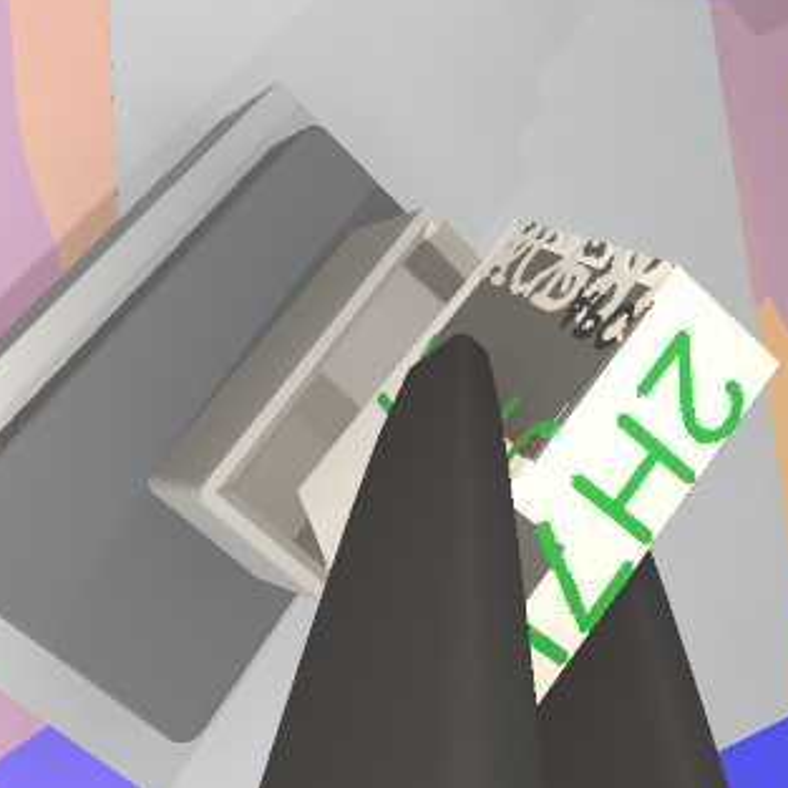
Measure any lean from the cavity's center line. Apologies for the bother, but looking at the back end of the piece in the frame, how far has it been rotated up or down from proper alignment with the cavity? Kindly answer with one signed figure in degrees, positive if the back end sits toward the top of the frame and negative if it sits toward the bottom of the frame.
-16°
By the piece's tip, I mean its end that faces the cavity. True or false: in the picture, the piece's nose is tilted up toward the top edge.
True
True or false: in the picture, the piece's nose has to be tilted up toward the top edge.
False
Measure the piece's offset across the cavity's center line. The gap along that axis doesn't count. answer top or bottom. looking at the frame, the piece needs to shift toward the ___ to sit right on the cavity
bottom
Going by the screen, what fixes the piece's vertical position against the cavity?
Bring it lower
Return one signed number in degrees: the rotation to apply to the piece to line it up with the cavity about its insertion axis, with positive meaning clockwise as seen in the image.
5
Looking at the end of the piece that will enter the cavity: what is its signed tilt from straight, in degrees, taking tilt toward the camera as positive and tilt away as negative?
-14°
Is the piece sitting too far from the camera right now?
Yes
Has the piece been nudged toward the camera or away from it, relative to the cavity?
Away from it
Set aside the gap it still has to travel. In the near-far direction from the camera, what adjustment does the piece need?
Move it nearer the camera.
